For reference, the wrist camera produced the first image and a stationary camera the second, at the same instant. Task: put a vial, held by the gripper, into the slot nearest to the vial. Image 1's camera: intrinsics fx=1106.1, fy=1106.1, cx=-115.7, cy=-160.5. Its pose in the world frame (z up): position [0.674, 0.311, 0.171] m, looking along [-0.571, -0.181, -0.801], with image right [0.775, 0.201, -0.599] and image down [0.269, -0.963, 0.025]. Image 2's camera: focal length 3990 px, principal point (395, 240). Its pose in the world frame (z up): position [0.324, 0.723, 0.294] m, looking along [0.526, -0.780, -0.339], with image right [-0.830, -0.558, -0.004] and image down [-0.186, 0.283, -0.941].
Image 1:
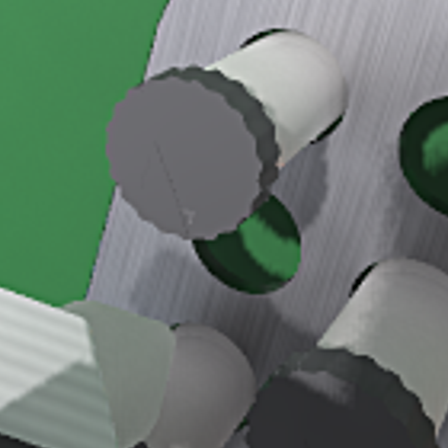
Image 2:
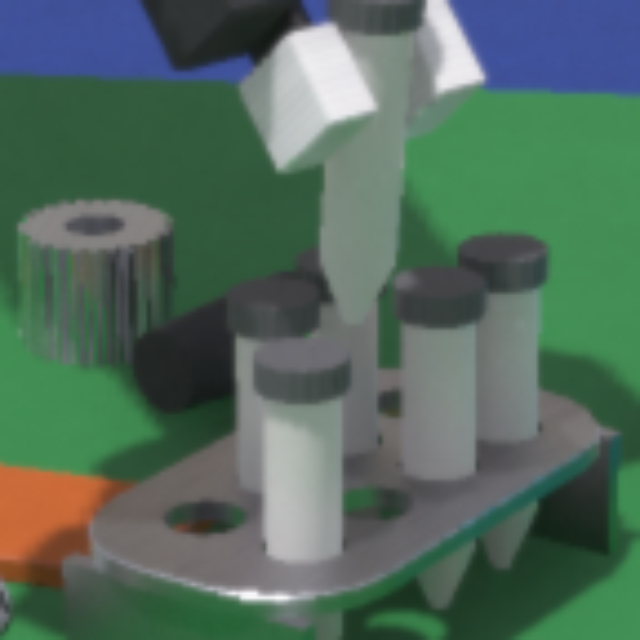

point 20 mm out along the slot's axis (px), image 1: (176, 298)
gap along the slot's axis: 30.5 mm
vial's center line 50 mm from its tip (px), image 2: (375, 19)
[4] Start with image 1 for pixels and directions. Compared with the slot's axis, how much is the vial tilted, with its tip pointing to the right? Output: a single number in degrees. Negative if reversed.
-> 6
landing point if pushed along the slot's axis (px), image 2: (354, 503)
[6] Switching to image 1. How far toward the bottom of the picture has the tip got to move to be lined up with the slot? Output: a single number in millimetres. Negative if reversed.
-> 0.9
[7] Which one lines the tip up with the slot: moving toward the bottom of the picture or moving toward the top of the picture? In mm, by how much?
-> down, 0.9 mm
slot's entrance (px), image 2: (373, 503)
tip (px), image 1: (161, 338)
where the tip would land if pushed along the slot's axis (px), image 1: (268, 234)
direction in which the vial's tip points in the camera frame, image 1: [0.68, 0.05, 0.73]
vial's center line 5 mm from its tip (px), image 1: (133, 353)
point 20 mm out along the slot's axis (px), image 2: (372, 384)
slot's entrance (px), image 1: (243, 236)
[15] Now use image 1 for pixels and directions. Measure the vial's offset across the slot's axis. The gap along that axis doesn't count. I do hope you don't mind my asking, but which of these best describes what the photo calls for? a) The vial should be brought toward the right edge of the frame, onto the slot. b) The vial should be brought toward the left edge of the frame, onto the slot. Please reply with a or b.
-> b
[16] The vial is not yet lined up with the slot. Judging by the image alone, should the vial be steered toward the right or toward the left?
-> Toward the left
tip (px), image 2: (352, 320)
